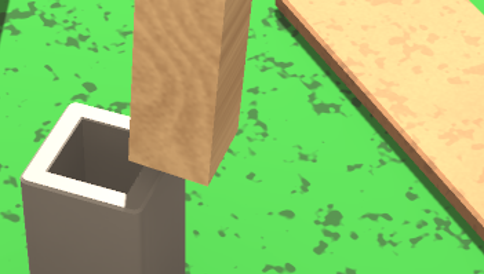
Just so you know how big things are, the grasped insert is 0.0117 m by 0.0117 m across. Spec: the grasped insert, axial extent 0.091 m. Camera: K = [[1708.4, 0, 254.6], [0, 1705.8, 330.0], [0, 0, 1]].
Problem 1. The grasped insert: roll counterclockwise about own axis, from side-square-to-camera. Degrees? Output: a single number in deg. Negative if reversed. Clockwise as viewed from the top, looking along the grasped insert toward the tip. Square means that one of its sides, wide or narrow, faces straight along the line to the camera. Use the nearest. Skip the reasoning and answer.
-18
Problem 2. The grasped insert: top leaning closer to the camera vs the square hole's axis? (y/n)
yes
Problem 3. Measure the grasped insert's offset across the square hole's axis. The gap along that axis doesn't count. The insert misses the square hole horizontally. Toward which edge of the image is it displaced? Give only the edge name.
right
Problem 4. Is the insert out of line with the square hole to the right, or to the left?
right
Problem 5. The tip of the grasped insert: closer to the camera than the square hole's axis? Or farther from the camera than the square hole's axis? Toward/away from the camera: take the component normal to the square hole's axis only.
closer
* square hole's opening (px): (103, 154)
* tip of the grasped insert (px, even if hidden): (183, 149)
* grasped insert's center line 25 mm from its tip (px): (193, 12)
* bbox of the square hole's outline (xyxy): [47, 117, 159, 192]
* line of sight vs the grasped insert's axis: 44 degrees
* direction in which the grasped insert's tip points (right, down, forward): [-0.08, 0.61, 0.79]
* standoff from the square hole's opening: 2.1 mm
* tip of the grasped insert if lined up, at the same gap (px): (103, 143)
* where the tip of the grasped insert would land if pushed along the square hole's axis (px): (183, 160)
